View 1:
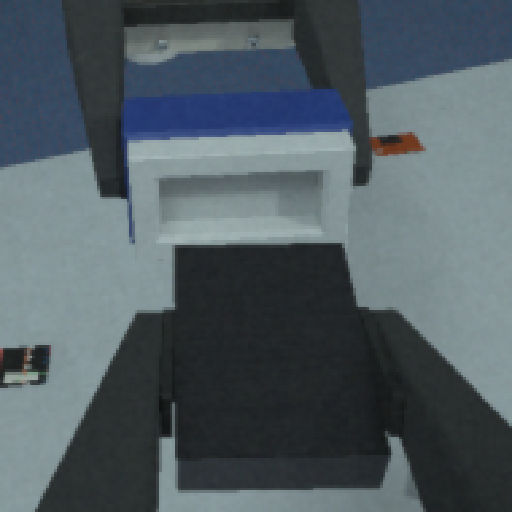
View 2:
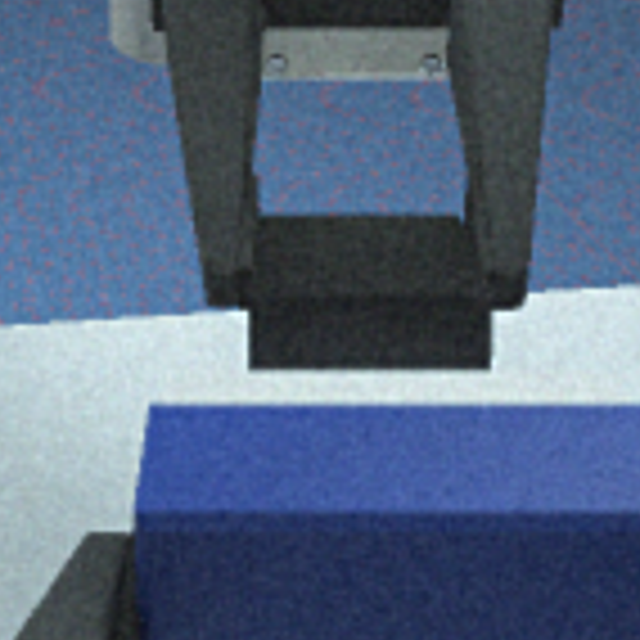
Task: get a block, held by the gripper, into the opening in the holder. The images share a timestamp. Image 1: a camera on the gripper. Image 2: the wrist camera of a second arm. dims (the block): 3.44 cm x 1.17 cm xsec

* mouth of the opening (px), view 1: (241, 207)
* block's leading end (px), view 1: (257, 262)
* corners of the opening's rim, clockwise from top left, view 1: (158, 181), (325, 173), (320, 231), (161, 238)
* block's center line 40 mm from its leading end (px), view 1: (278, 447)
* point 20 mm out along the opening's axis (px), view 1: (251, 260)
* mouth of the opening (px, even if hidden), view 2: (386, 474)
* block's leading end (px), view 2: (370, 334)
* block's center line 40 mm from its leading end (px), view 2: (360, 254)
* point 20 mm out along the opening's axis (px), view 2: (374, 385)
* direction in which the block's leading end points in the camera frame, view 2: [-0.03, 0.26, -0.97]
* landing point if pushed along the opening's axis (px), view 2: (386, 444)
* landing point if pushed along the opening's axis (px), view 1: (242, 191)
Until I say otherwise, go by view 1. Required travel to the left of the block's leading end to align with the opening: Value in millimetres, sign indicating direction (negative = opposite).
+1.0
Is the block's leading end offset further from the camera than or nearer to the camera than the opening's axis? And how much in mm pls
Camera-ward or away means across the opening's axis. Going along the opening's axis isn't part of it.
nearer, 4.4 mm
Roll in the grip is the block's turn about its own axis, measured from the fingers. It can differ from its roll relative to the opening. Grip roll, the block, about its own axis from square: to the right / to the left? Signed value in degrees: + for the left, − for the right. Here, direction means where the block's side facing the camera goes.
+0.3
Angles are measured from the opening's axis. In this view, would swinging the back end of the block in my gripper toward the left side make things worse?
Yes
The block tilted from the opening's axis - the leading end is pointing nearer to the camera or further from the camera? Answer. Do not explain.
nearer
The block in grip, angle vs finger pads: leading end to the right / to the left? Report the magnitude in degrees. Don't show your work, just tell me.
left, 0.6 degrees
